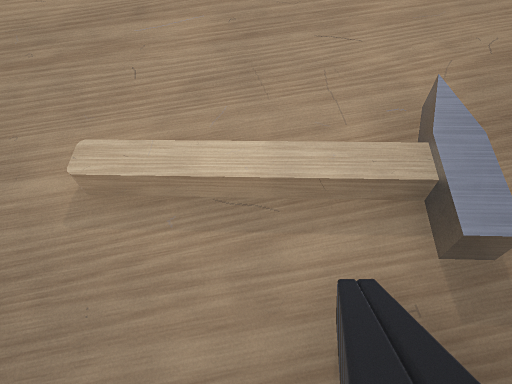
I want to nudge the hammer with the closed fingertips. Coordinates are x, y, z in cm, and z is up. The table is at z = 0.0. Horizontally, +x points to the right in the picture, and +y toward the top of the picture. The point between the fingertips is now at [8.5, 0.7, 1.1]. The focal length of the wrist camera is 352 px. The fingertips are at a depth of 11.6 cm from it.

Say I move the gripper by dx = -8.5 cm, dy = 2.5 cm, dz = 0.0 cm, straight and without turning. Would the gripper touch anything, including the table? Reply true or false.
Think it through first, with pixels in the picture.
Path of the gripper's tip: [354, 297] to [115, 232]
Height above the table: 1.1 cm to 1.1 cm
Nothing is in the way.
Answer: false

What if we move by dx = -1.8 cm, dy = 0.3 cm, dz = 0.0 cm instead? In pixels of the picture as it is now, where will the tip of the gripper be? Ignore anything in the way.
[298, 288]

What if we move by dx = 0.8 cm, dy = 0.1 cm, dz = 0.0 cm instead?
[378, 294]

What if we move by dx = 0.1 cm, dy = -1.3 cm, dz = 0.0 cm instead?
[363, 339]

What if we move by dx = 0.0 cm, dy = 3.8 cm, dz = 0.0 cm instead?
[339, 197]

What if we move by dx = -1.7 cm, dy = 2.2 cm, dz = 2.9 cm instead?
[305, 192]
